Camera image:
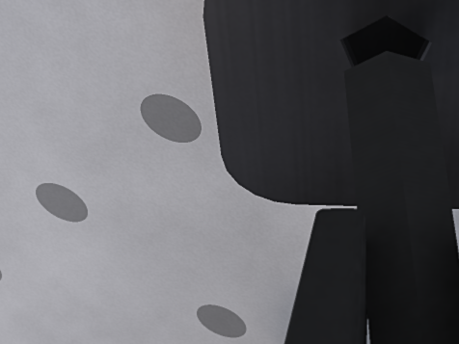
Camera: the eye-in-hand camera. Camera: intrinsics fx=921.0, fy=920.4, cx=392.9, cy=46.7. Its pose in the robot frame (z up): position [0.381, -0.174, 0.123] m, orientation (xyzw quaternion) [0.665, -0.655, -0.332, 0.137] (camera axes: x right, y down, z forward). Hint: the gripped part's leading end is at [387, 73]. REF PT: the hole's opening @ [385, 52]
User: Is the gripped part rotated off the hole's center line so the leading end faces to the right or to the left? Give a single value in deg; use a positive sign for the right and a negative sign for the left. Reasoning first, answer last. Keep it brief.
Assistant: Leading end at [387, 73]
30 mm back along its center line: [412, 275]
If it were straight, that would be at [383, 239]
The difference has a component of 30.4 px to the right
At about 8.01 px/mm, that's 30.4 / 8.01 = 3.8 mm
Its rear end leans asin(3.8 / 30) = 7° that way, so its leading end points to the left
Answer: -7
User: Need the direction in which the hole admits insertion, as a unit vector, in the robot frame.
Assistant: [0.03, 0.25, -0.97]
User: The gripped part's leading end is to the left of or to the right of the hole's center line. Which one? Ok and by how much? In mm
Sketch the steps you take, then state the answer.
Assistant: Leading end at [387, 73], hole at [385, 52]
Gap along the axis ≈ 3.7 mm
Pushed straight in, it lands at [387, 57]
Its miss has a component of 1.9 px to the right
Scale that way ≈ 6.74 px/mm
Offset = 1.9 / 6.74 = 0.3 mm
Answer: right, 0.3 mm
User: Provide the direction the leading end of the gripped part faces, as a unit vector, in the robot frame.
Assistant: [0.35, 0.32, -0.88]
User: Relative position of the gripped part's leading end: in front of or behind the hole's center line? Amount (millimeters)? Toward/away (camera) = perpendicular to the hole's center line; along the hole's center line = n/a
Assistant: behind, 0.9 mm
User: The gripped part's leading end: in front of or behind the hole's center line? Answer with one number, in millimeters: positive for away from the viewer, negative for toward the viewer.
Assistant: 0.9
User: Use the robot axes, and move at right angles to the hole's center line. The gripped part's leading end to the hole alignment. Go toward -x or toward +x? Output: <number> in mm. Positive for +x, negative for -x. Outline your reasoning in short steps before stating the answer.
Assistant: Move to the right ≈ -0.3 mm, along [-0.10, -0.96, -0.25]
Move away from the viewer ≈ -0.9 mm, along [-0.99, 0.10, 0.00]
x: -0.3 × -0.1 + -0.9 × -0.99 = 0.9 mm
Answer: 0.9
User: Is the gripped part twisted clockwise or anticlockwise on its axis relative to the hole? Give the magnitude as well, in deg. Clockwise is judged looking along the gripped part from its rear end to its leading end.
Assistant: anticlockwise, 3°
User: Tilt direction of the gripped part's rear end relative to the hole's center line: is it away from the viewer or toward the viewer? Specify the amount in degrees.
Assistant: away, 19°
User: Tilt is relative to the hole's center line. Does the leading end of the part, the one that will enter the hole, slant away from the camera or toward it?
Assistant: toward
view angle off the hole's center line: 41°
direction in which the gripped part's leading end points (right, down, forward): [-0.11, -0.85, 0.51]
